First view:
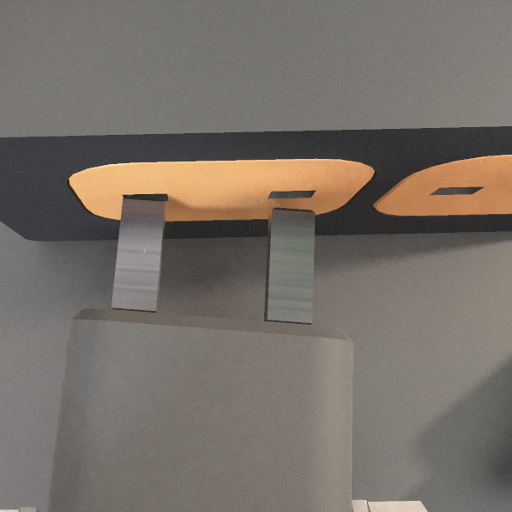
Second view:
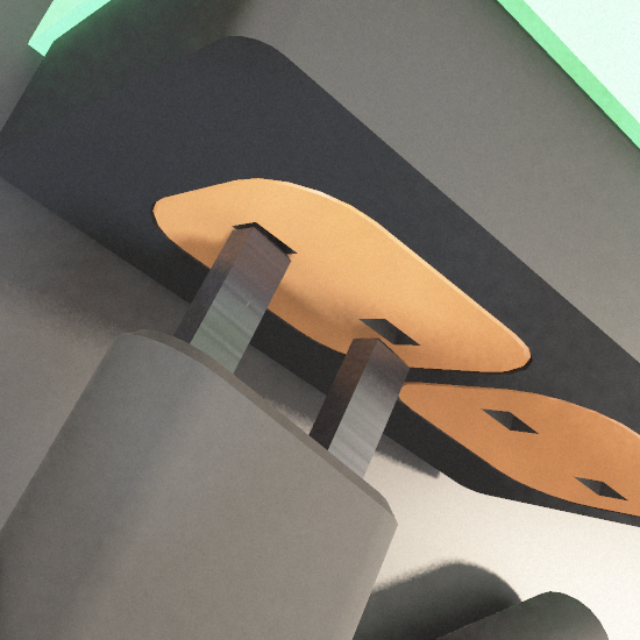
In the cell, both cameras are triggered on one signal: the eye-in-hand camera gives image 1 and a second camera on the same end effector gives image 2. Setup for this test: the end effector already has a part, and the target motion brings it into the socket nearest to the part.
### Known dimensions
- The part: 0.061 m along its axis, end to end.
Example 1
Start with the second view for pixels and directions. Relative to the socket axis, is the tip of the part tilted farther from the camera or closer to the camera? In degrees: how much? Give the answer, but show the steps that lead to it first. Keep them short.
If it were straight, the part would be seen about 69° from end-on
It's seen about 66° from end-on
Its rear end leans 69 - 66 = 3° closer to the camera, so its tip points farther from the camera
Answer: farther, 3°

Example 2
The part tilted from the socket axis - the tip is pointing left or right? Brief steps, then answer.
Tip at x=325, y=298
30 mm back along its center line: x=210, y=533
If it were straight, that would be at x=229, y=545
The difference has a component of 22.4 px left
At about 9.84 px/mm, that's 22.4 / 9.84 = 2.3 mm
Its rear end leans asin(2.3 / 30) = 4° that way, so its tip points right
Answer: right

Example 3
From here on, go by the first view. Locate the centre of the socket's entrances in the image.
x=218, y=196

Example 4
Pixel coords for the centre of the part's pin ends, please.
x=218, y=205

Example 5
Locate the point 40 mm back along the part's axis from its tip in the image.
x=199, y=494

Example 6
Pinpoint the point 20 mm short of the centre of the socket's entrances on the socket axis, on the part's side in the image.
x=223, y=331

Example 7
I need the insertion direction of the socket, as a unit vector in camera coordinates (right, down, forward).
[-0.02, -0.97, 0.24]

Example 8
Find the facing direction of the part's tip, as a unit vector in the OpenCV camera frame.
[0.08, -0.97, 0.24]

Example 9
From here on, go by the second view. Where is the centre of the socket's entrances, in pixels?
x=329, y=287

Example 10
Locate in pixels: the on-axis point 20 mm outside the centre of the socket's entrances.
x=268, y=444

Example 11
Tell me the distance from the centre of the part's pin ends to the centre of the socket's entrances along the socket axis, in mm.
1.5 mm

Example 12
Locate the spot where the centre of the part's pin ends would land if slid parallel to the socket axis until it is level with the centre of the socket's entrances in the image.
x=329, y=287

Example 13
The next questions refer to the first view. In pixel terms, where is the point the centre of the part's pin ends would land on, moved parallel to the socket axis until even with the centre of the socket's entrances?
x=217, y=196
